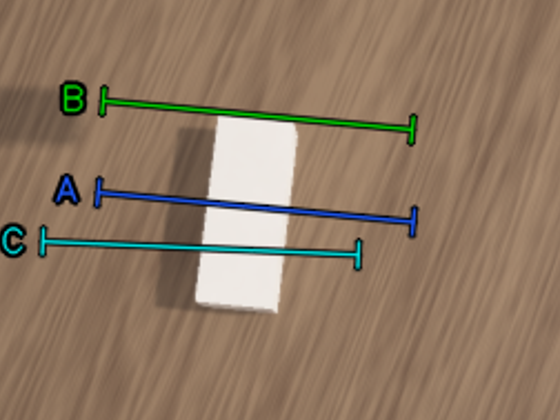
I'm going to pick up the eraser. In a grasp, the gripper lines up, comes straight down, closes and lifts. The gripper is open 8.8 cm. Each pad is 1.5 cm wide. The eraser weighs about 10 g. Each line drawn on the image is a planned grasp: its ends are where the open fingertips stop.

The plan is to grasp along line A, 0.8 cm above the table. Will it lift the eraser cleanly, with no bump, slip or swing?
Yes
